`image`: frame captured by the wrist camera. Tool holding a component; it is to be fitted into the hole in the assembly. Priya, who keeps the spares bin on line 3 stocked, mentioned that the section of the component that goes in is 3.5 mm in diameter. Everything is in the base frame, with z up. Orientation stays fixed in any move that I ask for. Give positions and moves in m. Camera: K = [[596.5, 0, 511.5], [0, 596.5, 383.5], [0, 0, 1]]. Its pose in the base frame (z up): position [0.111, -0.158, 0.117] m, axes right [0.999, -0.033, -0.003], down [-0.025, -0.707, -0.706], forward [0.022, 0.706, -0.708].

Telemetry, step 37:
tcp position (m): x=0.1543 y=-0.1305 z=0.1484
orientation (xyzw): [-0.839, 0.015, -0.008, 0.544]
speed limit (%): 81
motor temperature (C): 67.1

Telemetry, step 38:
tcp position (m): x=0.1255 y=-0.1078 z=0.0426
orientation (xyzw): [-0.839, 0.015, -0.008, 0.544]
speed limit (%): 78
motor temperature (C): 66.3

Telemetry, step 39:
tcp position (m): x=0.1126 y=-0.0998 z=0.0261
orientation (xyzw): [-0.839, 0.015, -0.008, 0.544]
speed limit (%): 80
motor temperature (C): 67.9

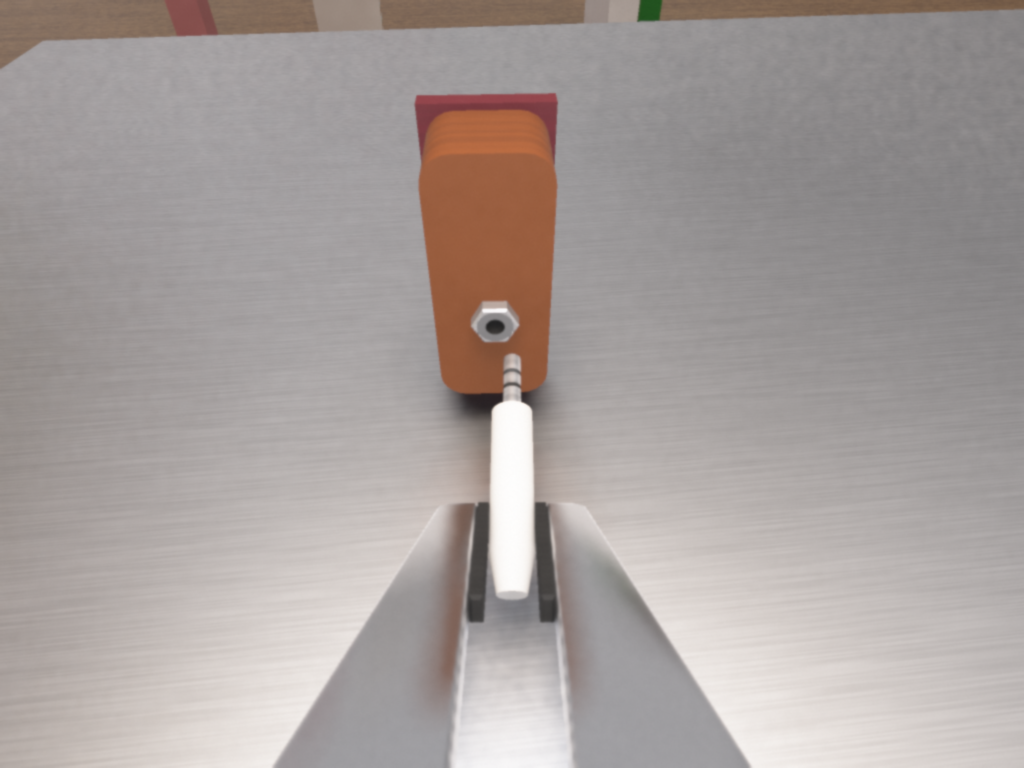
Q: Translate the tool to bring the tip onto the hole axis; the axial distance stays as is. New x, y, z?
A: x=0.1092 y=-0.0998 z=0.0299

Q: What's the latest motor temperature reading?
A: 67.9 C

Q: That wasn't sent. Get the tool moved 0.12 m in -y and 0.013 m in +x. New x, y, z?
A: x=0.1256 y=-0.2198 z=0.0261
